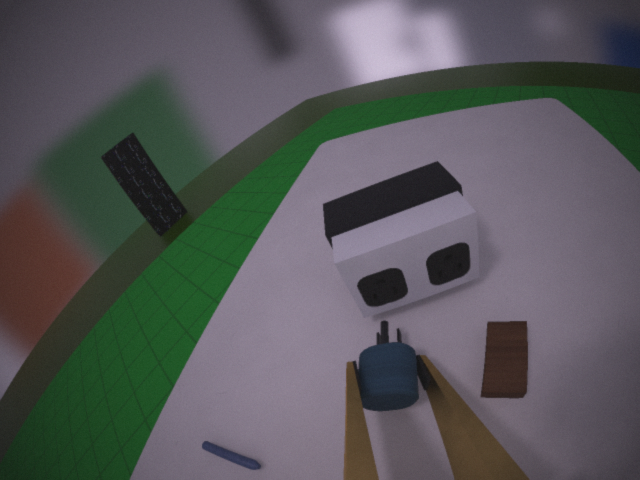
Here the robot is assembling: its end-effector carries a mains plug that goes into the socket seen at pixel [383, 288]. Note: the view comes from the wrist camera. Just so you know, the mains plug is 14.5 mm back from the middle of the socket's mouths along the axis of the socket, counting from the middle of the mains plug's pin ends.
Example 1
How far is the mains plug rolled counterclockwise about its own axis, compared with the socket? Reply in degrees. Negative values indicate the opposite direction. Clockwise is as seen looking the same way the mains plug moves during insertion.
1
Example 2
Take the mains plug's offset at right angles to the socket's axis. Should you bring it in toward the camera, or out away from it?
In toward the camera
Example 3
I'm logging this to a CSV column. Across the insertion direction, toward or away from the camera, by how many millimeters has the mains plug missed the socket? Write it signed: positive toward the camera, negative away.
-19
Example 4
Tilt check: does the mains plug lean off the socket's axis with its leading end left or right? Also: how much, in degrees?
9° right
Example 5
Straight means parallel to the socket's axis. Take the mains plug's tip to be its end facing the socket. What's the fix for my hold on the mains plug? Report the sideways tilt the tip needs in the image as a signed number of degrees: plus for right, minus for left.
-9°
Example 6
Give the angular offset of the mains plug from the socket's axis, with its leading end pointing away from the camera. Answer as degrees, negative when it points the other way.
5
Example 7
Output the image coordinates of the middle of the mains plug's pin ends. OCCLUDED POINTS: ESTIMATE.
(386, 328)
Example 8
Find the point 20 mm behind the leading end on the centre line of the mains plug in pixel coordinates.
(387, 355)
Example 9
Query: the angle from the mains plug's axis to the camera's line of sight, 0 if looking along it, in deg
52
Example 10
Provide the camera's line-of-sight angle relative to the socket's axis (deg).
49
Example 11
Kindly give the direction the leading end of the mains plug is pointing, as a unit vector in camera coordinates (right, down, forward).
[0.14, -0.57, 0.81]
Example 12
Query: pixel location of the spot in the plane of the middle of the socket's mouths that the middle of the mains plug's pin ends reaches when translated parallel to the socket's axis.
(382, 309)
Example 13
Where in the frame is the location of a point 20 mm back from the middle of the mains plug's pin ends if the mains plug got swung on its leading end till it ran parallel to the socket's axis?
(393, 356)
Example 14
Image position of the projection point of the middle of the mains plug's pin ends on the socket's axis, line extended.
(388, 307)
